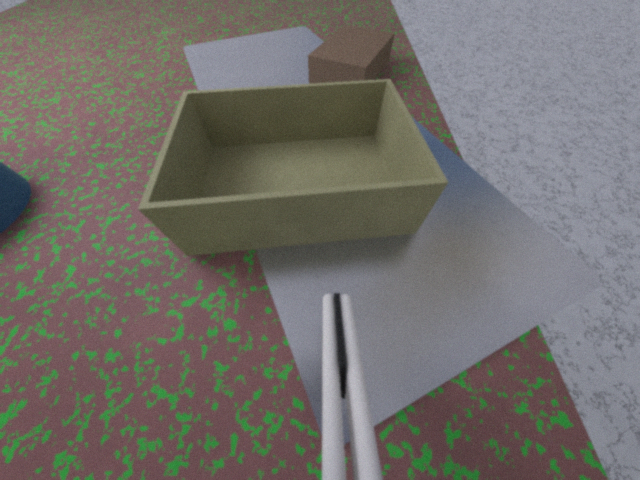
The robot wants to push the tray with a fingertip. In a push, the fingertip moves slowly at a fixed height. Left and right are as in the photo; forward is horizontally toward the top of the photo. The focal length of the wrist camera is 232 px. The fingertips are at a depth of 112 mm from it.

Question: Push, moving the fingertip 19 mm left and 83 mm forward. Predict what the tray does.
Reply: It slides along with almost no turn.
